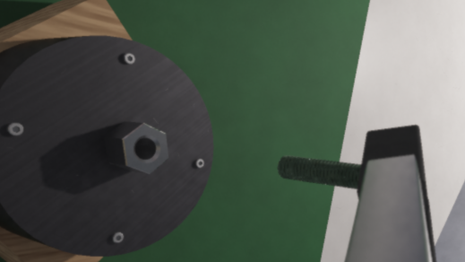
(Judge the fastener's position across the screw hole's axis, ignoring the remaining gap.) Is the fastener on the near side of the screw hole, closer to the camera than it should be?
No
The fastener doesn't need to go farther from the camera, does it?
No, it doesn't.
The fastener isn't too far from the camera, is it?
Yes, it is.
